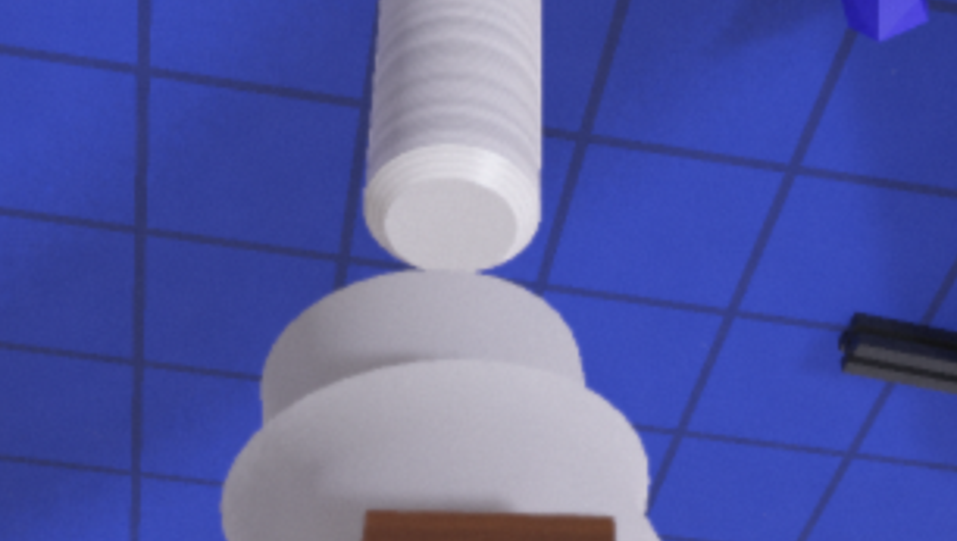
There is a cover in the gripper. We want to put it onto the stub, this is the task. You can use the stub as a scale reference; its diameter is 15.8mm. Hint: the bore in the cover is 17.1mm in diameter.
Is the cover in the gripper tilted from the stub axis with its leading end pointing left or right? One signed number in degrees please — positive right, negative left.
-8
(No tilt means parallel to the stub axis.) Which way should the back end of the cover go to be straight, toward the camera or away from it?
Away from the camera, by 2°.
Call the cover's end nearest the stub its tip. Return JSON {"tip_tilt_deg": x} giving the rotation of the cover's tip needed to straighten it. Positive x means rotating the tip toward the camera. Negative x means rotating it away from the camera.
{"tip_tilt_deg": 2}
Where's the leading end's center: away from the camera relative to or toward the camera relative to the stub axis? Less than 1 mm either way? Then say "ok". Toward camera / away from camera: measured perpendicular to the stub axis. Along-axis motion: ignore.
Toward
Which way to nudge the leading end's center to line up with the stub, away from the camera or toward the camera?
Away
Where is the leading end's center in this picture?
(421, 382)
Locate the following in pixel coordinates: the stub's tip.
(451, 227)
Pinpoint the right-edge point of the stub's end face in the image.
(517, 231)
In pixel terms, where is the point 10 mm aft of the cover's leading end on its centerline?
(433, 478)
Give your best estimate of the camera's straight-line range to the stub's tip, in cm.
16.1 cm
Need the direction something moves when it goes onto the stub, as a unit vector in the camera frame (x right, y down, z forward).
[0.02, -0.83, 0.55]
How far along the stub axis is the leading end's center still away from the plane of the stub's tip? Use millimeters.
21.0 mm
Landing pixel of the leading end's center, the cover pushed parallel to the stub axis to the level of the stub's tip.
(431, 198)
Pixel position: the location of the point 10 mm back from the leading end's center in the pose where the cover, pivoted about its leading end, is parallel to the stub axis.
(416, 481)
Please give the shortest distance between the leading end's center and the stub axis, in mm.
3.8 mm
